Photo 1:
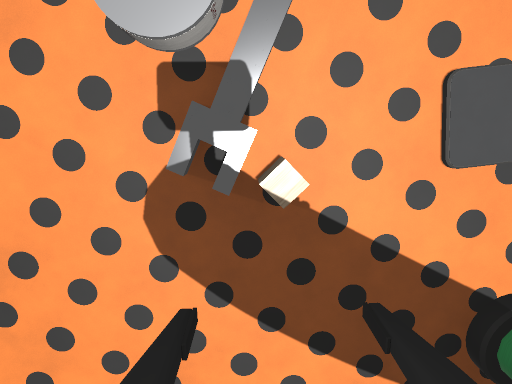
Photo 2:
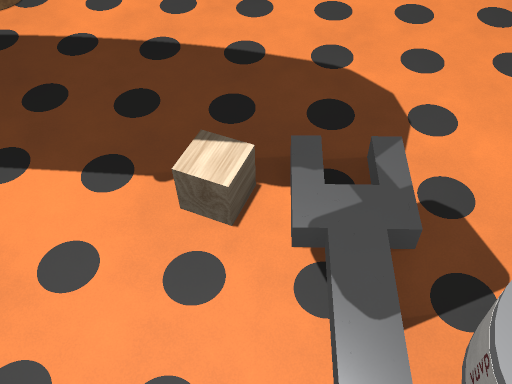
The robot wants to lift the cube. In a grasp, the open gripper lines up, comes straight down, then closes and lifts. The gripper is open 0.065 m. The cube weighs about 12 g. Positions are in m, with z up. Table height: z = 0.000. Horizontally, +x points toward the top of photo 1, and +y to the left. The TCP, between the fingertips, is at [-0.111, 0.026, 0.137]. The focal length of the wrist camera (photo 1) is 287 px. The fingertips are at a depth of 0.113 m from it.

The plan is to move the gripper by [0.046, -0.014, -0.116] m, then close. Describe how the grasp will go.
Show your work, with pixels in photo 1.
Open fingertips: [241, 164] and [326, 162]
Their height above the table: 0.020 m
Way in: clear.
The fingers overlap it by 0.006 m from their tips.
They meet a corner or a slope.
That's too steep for friction to hold.
Answer: It slips out as the fingers close.
